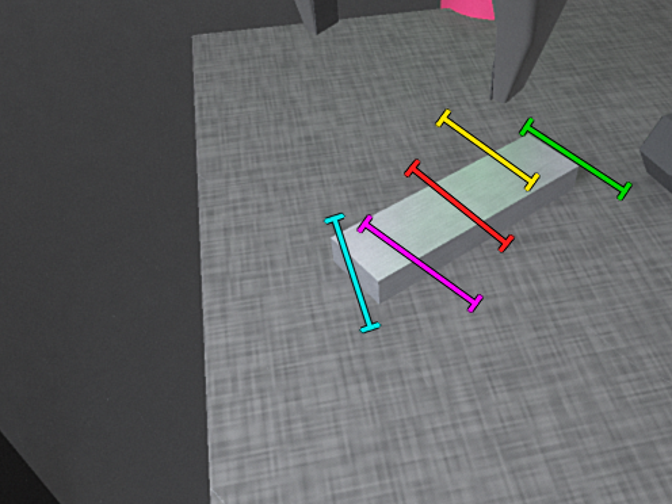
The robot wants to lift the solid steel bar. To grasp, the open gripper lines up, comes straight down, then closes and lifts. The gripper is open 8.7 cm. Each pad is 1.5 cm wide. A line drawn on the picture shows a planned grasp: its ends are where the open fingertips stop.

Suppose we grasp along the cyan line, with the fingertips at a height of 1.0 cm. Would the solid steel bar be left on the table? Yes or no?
Yes
